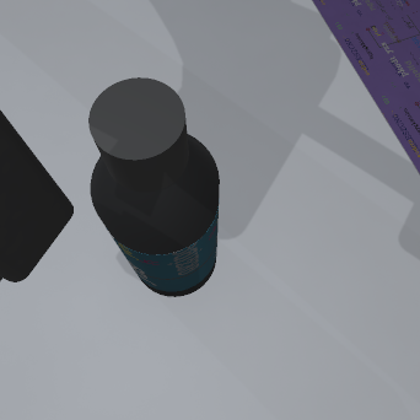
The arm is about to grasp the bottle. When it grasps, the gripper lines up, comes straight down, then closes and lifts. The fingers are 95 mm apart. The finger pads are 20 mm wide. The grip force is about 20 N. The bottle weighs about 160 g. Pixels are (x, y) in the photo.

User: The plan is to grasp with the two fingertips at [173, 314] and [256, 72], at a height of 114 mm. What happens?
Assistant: It slips out as the fingers close.
